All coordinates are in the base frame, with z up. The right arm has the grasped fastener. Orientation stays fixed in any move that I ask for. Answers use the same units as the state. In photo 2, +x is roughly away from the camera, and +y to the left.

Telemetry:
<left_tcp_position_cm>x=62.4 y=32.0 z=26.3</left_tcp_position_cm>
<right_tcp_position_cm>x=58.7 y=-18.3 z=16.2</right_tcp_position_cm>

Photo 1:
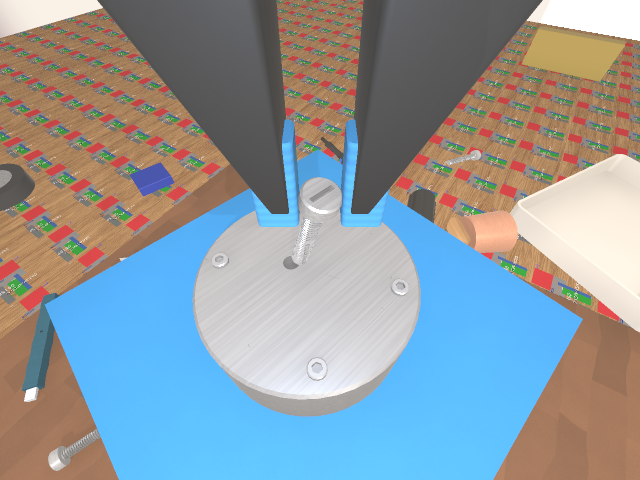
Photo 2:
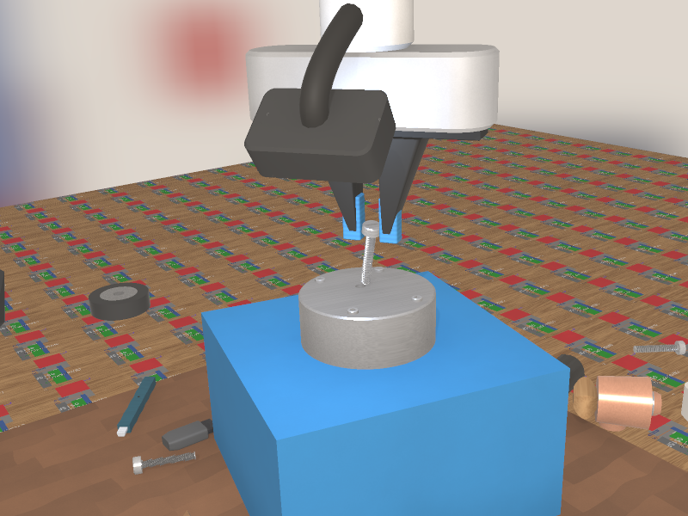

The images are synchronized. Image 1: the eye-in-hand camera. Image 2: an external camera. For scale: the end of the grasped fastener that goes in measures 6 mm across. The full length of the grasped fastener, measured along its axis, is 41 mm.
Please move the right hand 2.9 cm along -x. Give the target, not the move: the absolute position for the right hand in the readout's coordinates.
x=55.8 y=-18.3 z=16.2
